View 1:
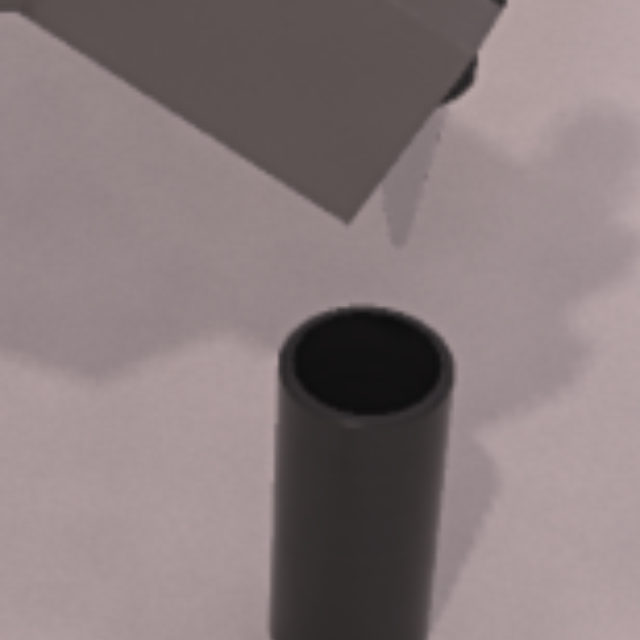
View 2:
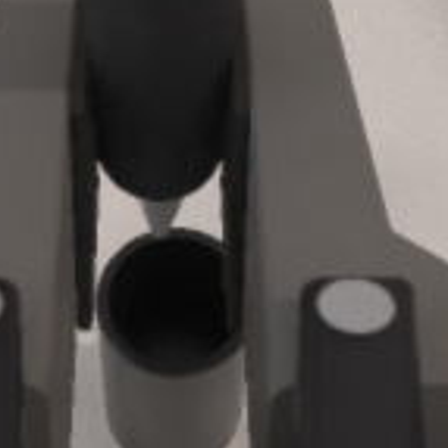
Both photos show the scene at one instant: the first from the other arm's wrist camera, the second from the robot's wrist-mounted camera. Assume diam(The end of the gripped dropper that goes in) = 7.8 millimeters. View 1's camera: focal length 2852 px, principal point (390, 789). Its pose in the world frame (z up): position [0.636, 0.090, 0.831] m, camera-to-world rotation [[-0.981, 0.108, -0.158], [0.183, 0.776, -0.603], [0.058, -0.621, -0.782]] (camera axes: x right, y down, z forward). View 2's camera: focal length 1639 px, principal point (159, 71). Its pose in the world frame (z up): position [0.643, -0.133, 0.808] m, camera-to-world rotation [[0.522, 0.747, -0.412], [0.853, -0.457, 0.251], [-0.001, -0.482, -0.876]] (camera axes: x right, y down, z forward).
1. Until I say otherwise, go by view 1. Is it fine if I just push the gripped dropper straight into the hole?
Yes. It's lined up and straight, so guide it straight in.
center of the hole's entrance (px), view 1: (367, 363)
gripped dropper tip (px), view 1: (398, 241)
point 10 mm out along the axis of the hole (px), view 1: (372, 281)
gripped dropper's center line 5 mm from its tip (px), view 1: (402, 197)
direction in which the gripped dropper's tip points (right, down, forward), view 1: [-0.06, 0.62, 0.78]
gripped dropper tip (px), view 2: (159, 231)
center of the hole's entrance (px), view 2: (175, 299)
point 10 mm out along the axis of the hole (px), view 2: (176, 262)
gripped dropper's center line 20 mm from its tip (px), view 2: (159, 138)
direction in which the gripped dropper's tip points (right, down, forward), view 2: [0.00, 0.48, 0.88]
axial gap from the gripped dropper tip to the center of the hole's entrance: 14.0 mm
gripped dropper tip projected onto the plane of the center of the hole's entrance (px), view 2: (160, 284)
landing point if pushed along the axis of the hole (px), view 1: (389, 357)
